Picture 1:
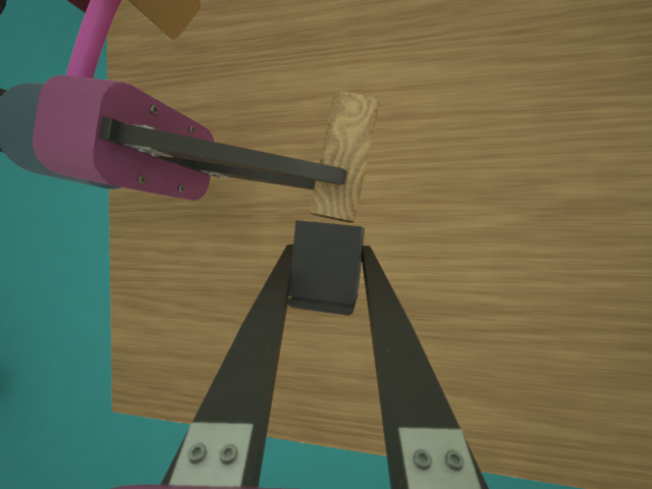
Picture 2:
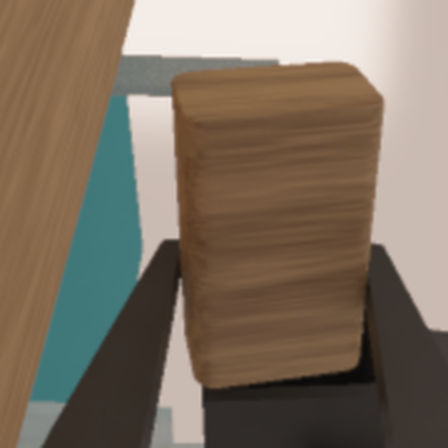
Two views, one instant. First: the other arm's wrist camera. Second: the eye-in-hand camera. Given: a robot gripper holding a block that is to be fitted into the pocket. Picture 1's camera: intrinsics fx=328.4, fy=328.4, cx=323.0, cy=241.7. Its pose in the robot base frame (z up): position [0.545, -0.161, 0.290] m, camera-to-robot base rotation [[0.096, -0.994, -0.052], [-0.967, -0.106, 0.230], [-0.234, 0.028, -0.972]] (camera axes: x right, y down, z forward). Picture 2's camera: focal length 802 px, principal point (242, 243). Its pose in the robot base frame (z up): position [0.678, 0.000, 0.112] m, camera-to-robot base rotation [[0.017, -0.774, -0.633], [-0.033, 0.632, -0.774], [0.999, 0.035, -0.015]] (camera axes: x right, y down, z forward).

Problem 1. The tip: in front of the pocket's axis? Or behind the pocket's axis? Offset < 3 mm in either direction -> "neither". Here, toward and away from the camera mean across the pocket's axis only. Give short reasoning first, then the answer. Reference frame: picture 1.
Picture 1: tip at (331, 218), pocket at (334, 224)
Picture 2: tip at (269, 345), pocket at (297, 345)
Let g be the gap along the axis, d the offset away from picture 1's camera, and s the offset to the right in picture 1
s ≈ -1.8 mm
In picture 1 it looks 3.2 mm out along the axis: 1.0 g - 0.02 d = 3.2
In picture 2 it looks -6.2 mm across the axis (right is positive): -0.96 d - 0.28 s = -6.2
Solving: g = 3.3 mm, d = 7.0 mm
Answer: Behind
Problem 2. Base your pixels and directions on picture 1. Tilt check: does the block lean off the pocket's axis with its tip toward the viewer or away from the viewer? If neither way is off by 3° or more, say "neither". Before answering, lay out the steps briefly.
Tip at (331, 218)
50 mm back along its center line: (350, 126)
If it were straight, that would be at (340, 125)
The difference has a component of 0.4 px toward the viewer
At about 0.6 px/mm, that's 0.4 / 0.6 = 0.7 mm
Its rear end leans asin(0.7 / 50) = 1° that way, so its tip points away from the viewer
Answer: neither
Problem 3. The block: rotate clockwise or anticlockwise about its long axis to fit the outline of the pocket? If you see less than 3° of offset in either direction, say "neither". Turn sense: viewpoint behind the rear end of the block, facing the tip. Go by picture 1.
Clockwise
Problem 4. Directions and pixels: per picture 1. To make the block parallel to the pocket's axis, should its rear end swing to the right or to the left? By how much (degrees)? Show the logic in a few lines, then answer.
Tip at (331, 218)
50 mm back along its center line: (350, 126)
If it were straight, that would be at (340, 125)
The difference has a component of 9.9 px to the right
At about 1.87 px/mm, that's 9.9 / 1.87 = 5.3 mm
Its rear end leans asin(5.3 / 50) = 6° that way, so its tip points to the left
Answer: Left, 6°
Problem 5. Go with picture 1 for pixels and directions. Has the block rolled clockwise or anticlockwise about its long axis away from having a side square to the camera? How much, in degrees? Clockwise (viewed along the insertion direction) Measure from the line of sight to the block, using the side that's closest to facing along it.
0°
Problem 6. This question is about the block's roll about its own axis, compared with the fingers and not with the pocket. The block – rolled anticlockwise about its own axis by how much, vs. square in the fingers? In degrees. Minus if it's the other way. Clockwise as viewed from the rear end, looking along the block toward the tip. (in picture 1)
+14
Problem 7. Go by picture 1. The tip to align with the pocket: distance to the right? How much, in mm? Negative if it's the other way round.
+1.8
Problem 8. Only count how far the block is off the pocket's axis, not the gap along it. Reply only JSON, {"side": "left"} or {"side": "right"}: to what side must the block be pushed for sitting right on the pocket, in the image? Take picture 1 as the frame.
{"side": "right"}
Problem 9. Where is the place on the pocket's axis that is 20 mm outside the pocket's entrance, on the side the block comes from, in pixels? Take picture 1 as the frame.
(338, 186)
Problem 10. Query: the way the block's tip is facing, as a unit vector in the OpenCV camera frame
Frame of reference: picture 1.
[-0.20, 0.98, 0.05]
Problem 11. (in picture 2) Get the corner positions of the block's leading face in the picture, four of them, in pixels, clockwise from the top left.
(183, 323), (332, 305), (361, 368), (198, 390)
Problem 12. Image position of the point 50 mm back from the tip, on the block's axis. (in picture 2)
(274, 139)
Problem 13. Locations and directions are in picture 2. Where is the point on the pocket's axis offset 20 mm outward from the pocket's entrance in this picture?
(302, 279)
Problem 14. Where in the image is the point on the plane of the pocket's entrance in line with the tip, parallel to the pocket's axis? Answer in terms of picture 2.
(269, 355)
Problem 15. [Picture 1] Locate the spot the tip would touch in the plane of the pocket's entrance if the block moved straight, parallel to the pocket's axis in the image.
(330, 224)
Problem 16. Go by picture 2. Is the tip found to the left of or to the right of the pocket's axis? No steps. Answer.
Left
